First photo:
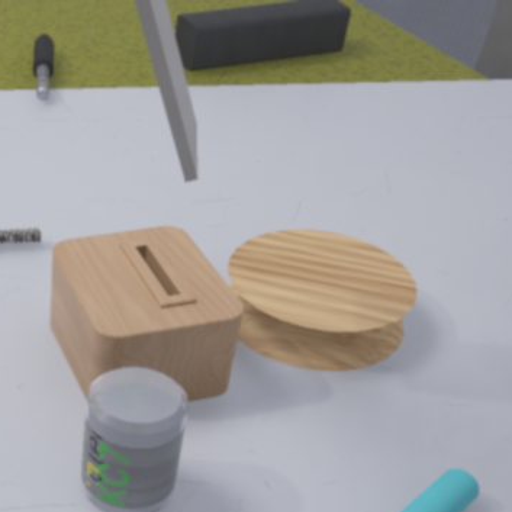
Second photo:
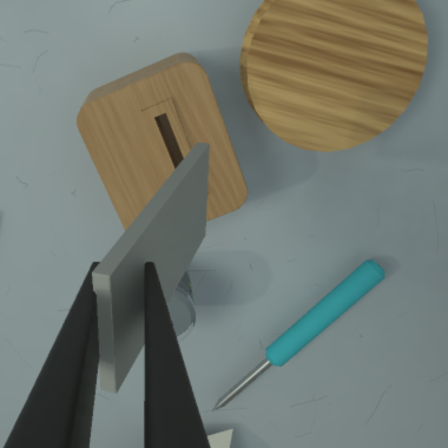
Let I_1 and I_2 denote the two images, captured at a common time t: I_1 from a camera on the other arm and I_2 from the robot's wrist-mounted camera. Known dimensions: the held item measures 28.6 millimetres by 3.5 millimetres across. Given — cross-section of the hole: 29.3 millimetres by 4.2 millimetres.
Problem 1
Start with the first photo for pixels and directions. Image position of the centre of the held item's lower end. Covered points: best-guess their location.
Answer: (191, 152)
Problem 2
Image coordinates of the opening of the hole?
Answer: (157, 269)
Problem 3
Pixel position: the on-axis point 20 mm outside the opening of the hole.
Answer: (164, 212)
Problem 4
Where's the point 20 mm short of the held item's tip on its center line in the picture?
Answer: (174, 89)
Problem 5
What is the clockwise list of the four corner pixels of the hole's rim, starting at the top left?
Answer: (134, 246), (146, 244), (181, 294), (168, 296)
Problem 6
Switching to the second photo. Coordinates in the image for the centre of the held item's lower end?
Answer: (201, 190)
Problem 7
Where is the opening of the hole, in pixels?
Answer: (175, 154)
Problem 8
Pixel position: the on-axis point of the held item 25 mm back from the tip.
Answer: (175, 230)
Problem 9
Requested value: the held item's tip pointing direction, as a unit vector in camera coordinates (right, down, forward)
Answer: [0.35, -0.50, 0.79]
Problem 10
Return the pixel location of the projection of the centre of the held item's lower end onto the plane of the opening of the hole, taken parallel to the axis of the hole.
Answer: (191, 154)
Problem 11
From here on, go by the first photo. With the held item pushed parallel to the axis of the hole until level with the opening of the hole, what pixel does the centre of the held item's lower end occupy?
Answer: (174, 271)
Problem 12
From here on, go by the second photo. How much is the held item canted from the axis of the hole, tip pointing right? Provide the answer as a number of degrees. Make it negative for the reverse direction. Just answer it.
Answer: 21
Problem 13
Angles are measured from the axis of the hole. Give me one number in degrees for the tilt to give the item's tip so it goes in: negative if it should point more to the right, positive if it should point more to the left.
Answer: +21°
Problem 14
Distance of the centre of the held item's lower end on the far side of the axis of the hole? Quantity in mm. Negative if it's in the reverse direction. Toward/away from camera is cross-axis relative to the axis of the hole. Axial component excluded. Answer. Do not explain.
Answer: 1.4
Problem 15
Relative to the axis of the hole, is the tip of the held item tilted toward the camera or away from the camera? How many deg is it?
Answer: toward, 1 degree
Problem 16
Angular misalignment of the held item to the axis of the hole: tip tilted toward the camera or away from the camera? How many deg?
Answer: toward, 1 degree
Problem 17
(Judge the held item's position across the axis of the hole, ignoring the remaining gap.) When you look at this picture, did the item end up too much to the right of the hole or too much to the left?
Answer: right
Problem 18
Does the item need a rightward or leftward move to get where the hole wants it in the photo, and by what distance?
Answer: Leftward, 5.3 mm
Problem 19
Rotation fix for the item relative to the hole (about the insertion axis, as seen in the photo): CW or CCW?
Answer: CCW
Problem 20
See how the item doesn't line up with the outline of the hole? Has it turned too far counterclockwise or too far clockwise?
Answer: clockwise
